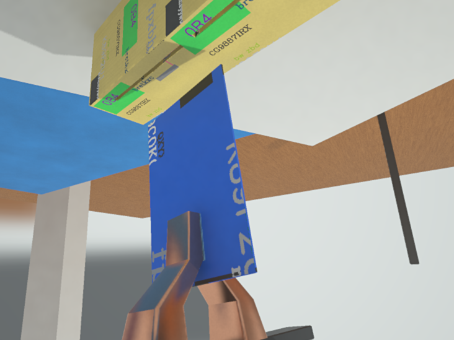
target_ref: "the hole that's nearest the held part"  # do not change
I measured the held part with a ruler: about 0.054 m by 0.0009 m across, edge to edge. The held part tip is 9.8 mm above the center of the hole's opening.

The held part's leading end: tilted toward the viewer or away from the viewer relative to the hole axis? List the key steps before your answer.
Leading end at (181, 98)
50 mm back along its center line: (189, 193)
If it were straight, that would be at (183, 199)
The difference has a component of 4.5 px toward the viewer
At about 0.57 px/mm, that's 4.5 / 0.57 = 7.9 mm
Its tail end leans asin(7.9 / 50) = 9° that way, so its leading end points away from the viewer
Answer: away

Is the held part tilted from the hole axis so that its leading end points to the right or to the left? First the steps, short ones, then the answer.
Leading end at (181, 98)
50 mm back along its center line: (189, 193)
If it were straight, that would be at (183, 199)
The difference has a component of 4.7 px to the right
At about 2.38 px/mm, that's 4.7 / 2.38 = 2.0 mm
Its tail end leans asin(2.0 / 50) = 2° that way, so its leading end points to the left
Answer: left

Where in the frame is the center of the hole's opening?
(144, 76)

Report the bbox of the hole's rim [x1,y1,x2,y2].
[115, 46, 182, 100]

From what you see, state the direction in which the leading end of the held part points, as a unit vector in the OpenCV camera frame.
[-0.12, -0.91, 0.40]

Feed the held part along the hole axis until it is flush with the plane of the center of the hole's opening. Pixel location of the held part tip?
(180, 80)

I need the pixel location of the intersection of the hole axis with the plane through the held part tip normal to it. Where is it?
(144, 94)
